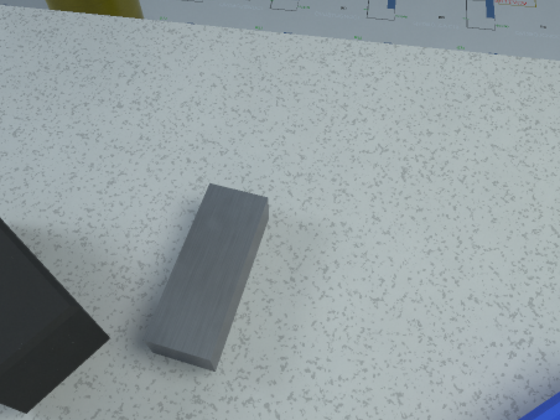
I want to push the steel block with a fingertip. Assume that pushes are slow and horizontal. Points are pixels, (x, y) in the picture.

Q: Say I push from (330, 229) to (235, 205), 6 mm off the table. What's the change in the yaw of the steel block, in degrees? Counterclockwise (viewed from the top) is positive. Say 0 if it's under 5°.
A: 24
